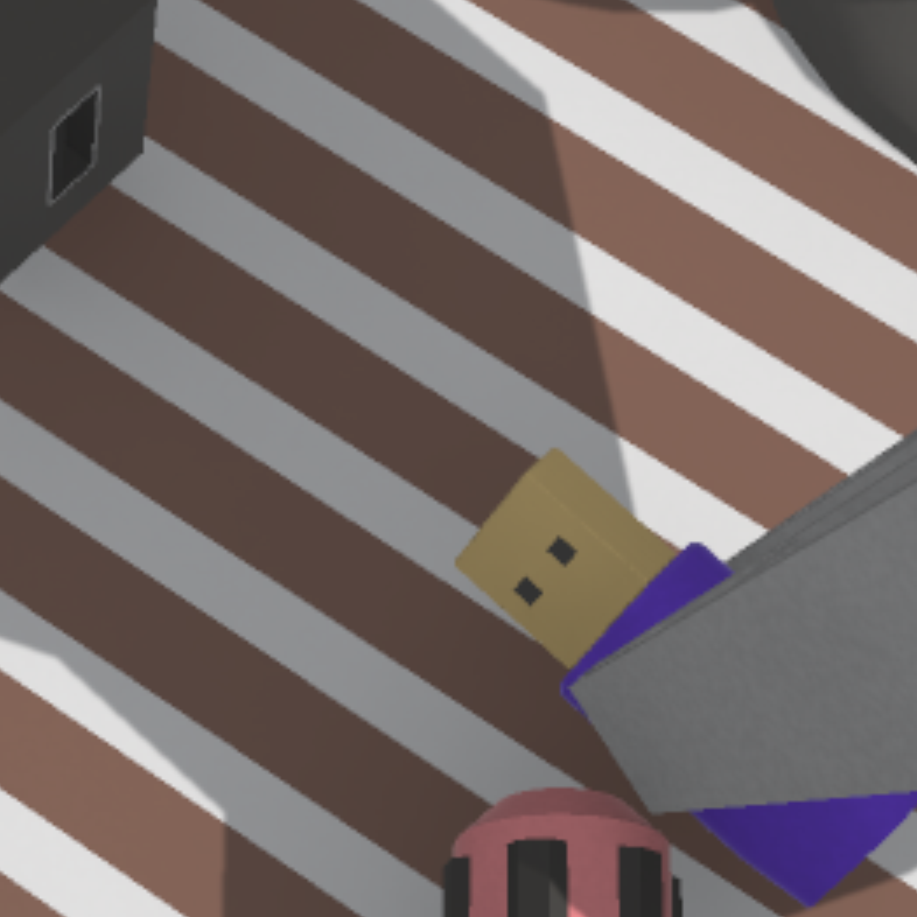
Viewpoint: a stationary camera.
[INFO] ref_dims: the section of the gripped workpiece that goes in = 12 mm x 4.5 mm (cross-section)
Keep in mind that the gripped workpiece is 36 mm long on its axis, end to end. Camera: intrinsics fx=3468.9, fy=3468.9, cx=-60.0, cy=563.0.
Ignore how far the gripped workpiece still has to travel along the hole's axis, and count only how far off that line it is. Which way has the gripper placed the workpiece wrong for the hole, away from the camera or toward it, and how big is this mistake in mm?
Toward the camera, 1.3 mm.

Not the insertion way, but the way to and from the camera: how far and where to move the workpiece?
1.3 mm farther from the camera

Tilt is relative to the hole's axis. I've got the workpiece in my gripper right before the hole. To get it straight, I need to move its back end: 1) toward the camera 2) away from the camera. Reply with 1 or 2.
1

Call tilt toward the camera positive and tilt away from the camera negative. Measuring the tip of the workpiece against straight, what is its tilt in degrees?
+5°

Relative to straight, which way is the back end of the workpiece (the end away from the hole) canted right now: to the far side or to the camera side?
Far side
